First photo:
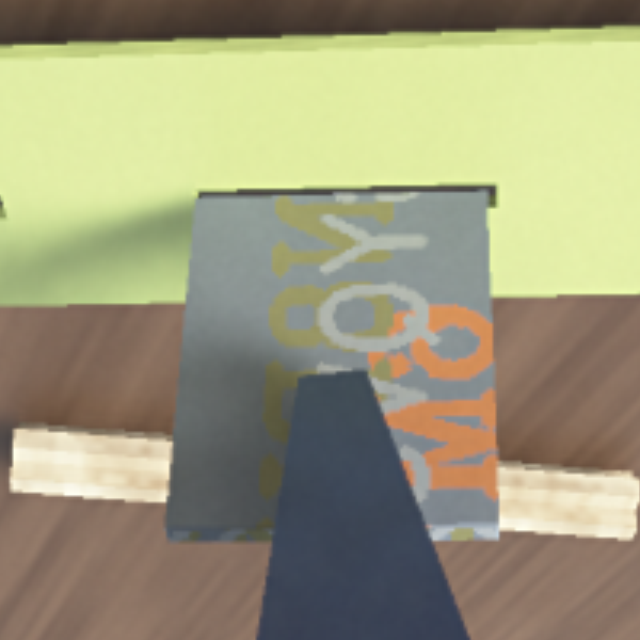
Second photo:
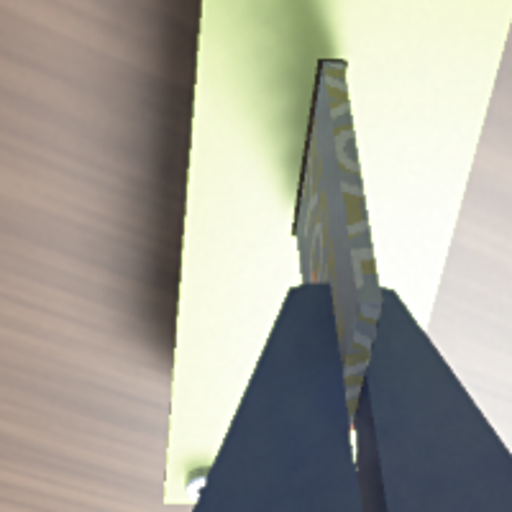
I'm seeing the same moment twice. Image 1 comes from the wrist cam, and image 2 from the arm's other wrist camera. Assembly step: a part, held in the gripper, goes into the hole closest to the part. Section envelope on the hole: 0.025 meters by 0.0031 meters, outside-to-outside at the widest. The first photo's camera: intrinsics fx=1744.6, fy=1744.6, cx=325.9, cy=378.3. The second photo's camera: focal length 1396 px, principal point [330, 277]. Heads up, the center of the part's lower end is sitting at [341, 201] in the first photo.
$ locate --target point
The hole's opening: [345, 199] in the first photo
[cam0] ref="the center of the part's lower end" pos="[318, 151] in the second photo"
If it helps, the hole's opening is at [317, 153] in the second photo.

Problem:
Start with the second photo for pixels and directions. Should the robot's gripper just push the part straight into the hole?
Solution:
Yes. It's lined up and straight, so push it straight in.
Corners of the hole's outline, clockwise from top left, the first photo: [193, 190], [497, 183], [497, 208], [198, 215]
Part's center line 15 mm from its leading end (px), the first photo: [337, 346]
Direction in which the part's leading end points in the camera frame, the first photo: [0.03, -0.81, 0.59]
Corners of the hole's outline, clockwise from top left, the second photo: [318, 58], [348, 59], [317, 237], [290, 236]
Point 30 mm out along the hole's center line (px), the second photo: [347, 377]
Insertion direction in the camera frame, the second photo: [-0.10, -0.73, 0.67]
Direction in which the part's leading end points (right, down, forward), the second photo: [-0.10, -0.73, 0.67]
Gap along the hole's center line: 0.2 mm
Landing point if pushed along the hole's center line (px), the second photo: [318, 150]
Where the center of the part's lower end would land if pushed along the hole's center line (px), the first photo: [341, 199]

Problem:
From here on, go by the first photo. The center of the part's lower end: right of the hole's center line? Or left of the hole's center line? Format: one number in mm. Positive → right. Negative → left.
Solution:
-0.4

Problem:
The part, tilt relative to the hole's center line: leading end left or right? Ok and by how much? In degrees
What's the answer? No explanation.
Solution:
0.0°
